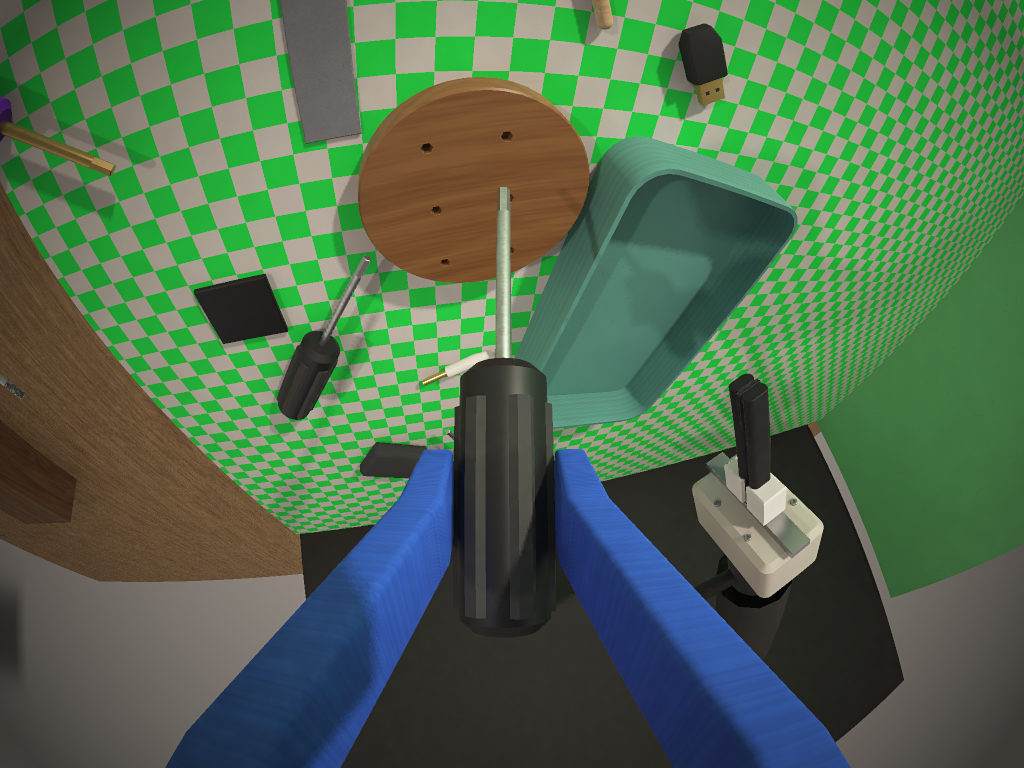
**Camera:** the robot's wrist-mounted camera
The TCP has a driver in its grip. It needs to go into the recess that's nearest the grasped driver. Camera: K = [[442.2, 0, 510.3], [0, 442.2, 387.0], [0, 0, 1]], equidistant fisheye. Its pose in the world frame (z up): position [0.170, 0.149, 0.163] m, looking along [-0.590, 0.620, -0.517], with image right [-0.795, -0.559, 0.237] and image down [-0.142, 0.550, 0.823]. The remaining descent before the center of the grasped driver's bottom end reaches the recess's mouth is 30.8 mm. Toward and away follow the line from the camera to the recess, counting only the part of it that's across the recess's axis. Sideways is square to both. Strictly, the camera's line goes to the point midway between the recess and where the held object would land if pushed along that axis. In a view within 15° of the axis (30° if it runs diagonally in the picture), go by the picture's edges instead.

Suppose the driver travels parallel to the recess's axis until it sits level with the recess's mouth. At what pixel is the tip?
[484, 148]

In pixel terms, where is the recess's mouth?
[507, 136]

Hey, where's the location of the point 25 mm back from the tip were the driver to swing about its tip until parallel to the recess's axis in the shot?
[523, 236]

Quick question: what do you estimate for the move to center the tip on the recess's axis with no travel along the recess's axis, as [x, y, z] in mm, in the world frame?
[-4.6, -8.1, 0.0]

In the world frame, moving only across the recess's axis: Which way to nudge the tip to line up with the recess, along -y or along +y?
-y

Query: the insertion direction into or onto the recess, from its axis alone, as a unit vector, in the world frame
[0.00, 0.00, -1.00]

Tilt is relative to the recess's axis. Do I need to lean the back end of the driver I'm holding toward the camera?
Yes.

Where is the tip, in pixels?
[503, 190]

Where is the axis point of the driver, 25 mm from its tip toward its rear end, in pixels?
[503, 253]

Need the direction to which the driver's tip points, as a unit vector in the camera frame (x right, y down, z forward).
[-0.01, -0.95, 0.30]

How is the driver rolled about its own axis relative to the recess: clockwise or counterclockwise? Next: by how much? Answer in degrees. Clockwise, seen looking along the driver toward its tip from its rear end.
0.0 degrees

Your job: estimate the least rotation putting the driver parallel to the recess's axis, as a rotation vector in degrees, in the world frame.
[20, -2, 0]

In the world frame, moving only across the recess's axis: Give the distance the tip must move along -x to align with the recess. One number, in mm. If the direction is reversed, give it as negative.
4.6

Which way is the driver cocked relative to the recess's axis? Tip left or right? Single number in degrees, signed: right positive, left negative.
17.6

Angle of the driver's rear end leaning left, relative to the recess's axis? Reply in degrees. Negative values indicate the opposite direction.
17.6
